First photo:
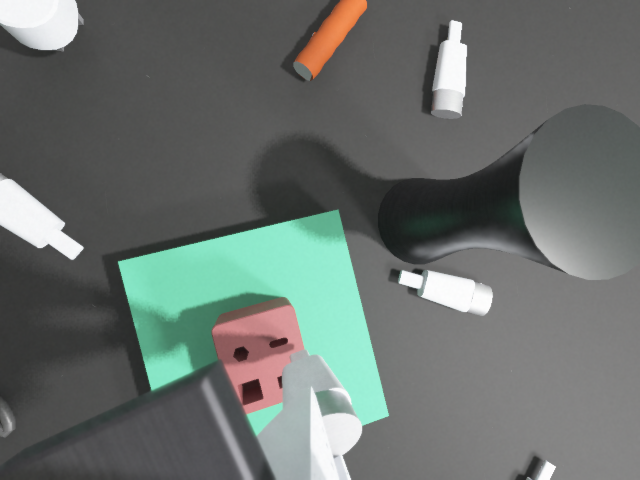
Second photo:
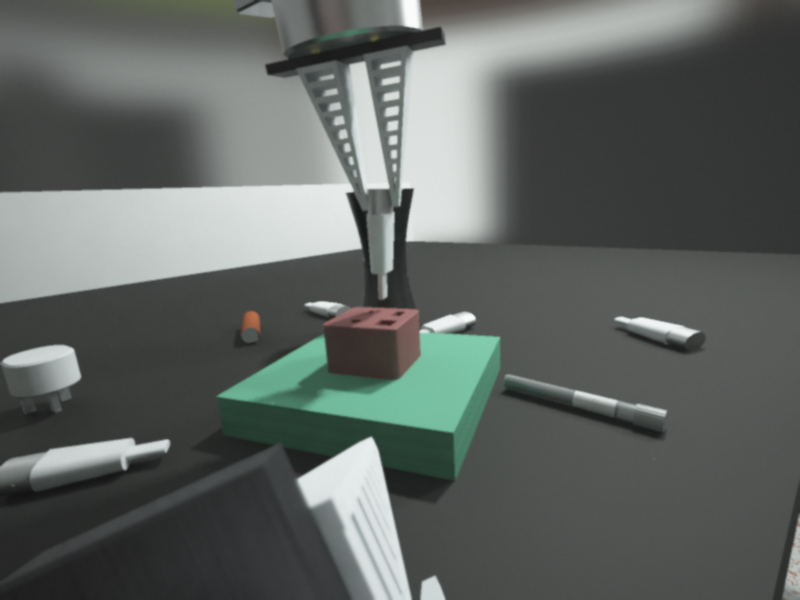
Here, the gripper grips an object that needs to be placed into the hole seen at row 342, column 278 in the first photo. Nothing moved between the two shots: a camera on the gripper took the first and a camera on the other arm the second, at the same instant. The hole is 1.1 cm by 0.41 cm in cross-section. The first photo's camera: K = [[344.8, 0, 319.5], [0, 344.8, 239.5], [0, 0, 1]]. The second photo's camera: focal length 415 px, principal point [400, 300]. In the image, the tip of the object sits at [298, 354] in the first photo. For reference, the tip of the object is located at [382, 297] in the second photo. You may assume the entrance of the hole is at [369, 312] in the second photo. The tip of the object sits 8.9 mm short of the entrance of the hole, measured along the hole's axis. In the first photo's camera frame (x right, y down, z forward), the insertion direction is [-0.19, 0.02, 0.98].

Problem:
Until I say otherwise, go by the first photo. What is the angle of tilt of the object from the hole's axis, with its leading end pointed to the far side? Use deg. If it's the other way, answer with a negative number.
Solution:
-3
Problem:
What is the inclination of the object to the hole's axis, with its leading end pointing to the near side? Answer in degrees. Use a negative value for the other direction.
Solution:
3
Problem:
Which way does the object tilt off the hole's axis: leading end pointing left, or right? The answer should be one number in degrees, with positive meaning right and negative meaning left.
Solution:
1
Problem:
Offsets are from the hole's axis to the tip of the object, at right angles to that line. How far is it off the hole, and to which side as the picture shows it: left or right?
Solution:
8.3 mm to the right
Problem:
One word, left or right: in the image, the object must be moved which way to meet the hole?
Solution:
left
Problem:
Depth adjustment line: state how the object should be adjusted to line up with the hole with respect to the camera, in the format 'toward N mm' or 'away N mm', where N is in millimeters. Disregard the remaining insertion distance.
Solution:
toward 7.7 mm
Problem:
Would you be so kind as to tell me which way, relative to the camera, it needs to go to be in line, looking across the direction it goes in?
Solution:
Toward the camera
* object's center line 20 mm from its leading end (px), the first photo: [303, 369]
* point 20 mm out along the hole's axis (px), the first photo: [281, 353]
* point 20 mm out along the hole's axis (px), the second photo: [367, 285]
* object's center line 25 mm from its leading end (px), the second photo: [381, 263]
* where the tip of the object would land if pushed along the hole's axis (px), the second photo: [383, 309]
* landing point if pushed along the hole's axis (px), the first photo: [296, 349]
